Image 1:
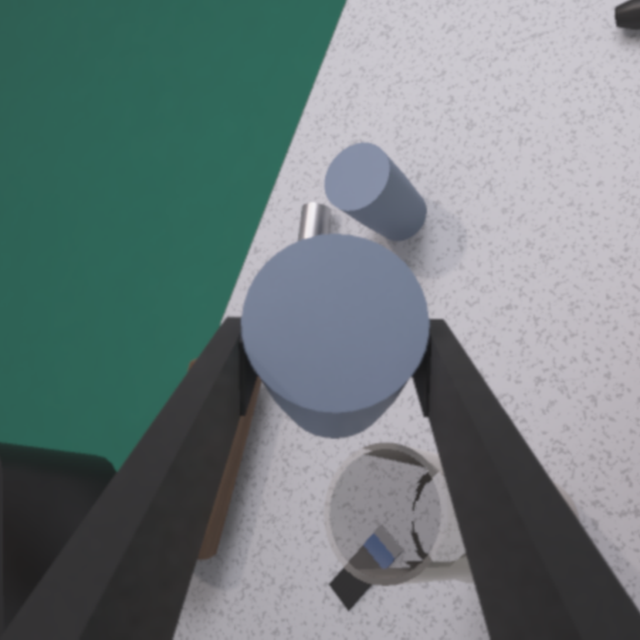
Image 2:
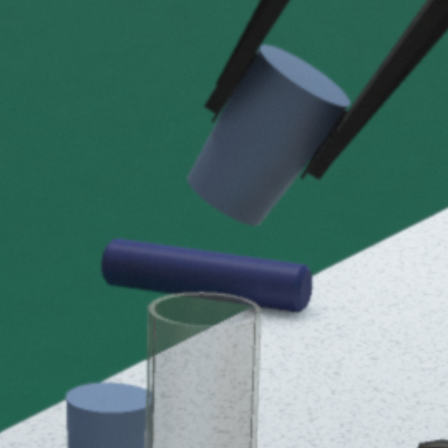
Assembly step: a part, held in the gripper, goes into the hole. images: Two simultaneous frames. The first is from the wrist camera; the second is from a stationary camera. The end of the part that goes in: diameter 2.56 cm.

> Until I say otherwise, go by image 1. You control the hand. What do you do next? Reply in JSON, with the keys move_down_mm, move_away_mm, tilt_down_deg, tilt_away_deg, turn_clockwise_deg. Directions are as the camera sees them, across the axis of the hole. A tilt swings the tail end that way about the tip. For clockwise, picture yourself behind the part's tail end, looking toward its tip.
{"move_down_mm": 23.1, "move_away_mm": -4.8, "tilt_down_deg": 8, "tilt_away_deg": 29, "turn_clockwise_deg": 0}
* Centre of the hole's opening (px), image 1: [383, 511]
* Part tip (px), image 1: [334, 380]
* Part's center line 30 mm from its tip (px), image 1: [335, 337]
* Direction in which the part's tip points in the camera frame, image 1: [-0.03, 0.35, 0.94]
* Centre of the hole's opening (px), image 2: [205, 309]
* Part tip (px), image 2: [224, 199]
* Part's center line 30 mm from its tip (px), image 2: [285, 105]
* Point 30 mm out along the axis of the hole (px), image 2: [208, 195]
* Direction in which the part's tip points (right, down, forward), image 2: [-0.53, 0.80, 0.28]
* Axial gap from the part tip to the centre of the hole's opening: 23 mm
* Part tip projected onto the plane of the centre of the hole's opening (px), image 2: [221, 282]
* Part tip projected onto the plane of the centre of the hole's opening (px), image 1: [386, 399]
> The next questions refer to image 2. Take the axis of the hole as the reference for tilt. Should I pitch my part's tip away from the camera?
No.
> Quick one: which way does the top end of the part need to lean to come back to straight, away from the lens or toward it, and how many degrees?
Away from the lens, 3°
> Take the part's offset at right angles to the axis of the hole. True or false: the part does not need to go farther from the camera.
True
